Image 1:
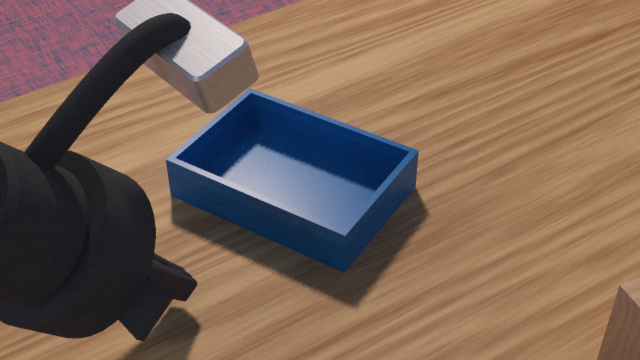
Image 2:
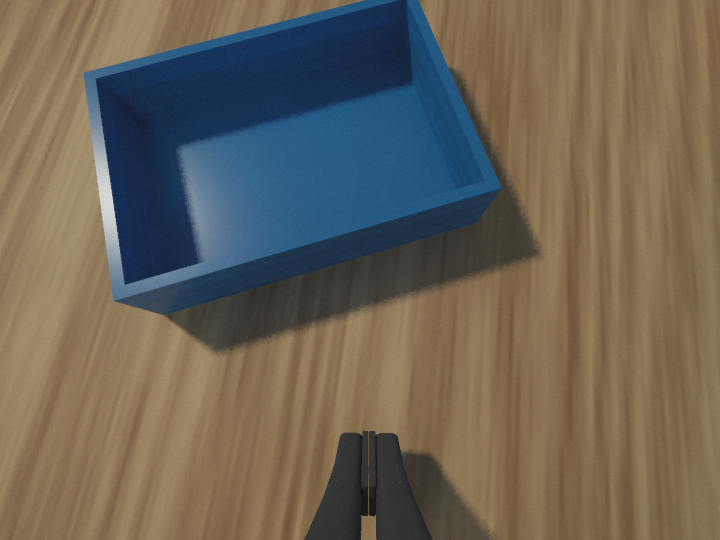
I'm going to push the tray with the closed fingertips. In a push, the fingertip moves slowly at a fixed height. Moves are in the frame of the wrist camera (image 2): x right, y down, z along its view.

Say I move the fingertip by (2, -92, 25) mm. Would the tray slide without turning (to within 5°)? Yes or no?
No

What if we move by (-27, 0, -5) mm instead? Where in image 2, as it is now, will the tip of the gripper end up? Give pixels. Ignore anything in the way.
(278, 452)

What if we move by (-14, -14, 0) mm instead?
(325, 401)

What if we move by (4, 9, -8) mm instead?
(381, 486)

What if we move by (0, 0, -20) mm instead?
(370, 480)

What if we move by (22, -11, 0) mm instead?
(438, 410)
